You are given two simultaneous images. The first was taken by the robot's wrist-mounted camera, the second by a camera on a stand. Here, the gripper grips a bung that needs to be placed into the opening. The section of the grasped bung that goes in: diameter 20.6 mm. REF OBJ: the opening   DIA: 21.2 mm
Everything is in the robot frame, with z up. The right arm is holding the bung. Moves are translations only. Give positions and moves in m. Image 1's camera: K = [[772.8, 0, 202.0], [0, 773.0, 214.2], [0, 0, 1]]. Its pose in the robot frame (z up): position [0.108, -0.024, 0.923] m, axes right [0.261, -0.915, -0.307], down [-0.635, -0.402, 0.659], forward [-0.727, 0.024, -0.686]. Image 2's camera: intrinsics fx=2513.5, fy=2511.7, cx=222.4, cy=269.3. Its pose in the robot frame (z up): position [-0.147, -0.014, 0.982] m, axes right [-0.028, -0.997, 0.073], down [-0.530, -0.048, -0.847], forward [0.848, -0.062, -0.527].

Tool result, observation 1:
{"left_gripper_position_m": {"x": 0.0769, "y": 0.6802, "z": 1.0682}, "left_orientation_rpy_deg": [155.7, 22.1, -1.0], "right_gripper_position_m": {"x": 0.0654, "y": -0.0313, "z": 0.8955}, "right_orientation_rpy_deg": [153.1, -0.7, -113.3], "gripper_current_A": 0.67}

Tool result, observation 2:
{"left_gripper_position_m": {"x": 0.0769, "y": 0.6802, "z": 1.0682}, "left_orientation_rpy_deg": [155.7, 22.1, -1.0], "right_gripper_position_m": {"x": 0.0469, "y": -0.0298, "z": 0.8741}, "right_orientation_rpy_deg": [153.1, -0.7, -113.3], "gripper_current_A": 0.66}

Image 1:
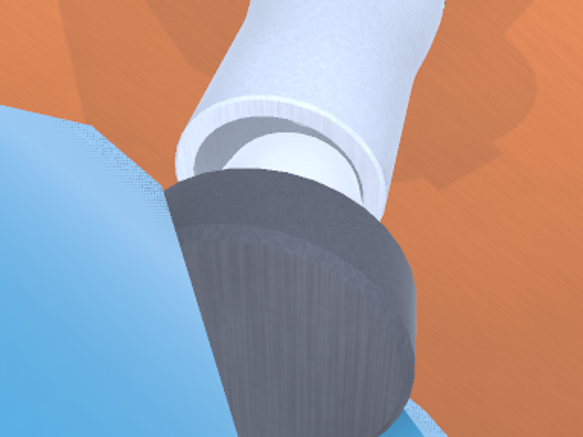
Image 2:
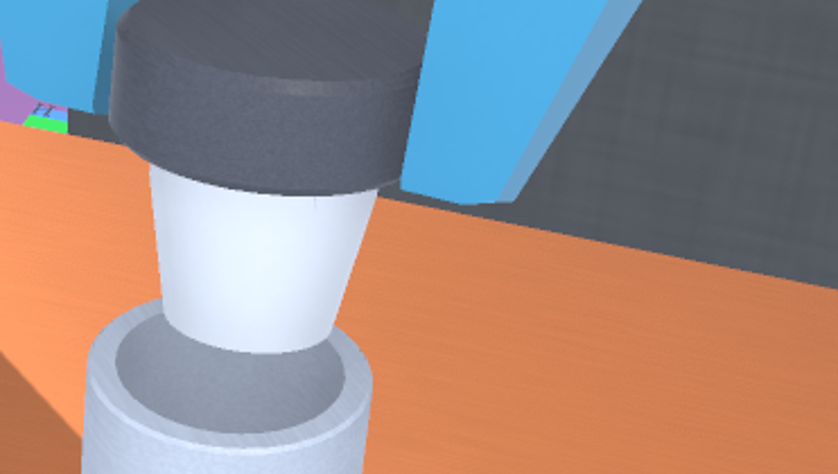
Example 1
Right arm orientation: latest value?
[153.1, -0.7, -113.3]
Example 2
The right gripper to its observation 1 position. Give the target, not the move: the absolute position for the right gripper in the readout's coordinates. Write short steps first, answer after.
Now at {"x": 0.0469, "y": -0.0298, "z": 0.8741}
Move by {"x": 0.0185, "y": -0.0015, "z": 0.0214}
x: 0.0469 + 0.0185 = 0.0654
y: -0.0298 - 0.0015 = -0.0313
z: 0.8741 + 0.0214 = 0.8955
So: {"x": 0.0654, "y": -0.0313, "z": 0.8955}
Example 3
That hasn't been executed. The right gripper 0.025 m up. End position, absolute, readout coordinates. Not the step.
{"x": 0.0469, "y": -0.0298, "z": 0.8991}
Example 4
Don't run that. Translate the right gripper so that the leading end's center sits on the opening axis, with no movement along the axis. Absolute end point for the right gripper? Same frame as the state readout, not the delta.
{"x": 0.0435, "y": -0.0283, "z": 0.8741}
